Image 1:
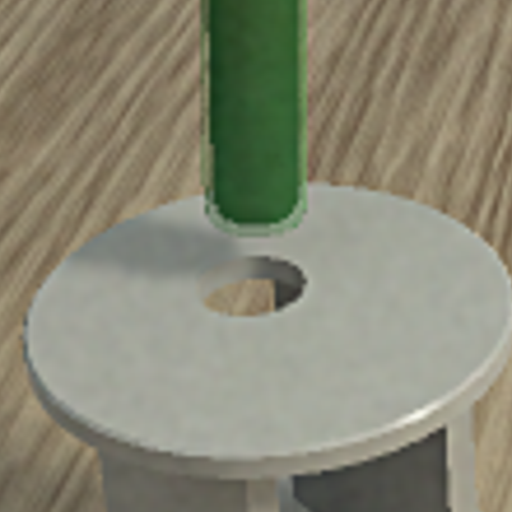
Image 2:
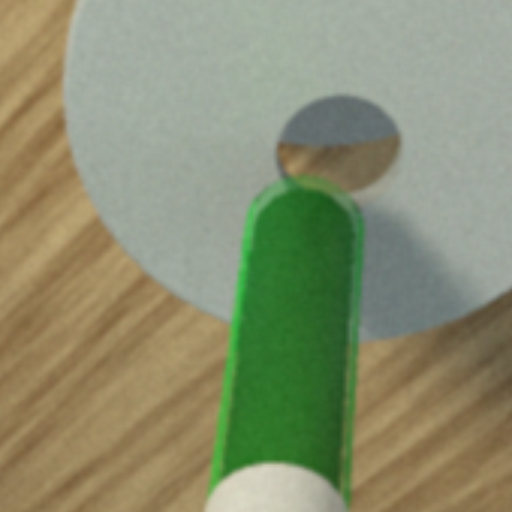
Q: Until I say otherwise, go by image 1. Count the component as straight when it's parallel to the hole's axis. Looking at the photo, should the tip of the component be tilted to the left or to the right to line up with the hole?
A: To the right.
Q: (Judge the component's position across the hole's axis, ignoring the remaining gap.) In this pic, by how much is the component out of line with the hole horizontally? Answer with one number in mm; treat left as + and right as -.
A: -1.1 mm
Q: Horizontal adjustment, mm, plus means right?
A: -1.1 mm
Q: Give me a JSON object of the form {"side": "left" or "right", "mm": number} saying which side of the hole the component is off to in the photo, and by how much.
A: {"side": "right", "mm": 1.1}
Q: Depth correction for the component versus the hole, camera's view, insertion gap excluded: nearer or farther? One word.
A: nearer
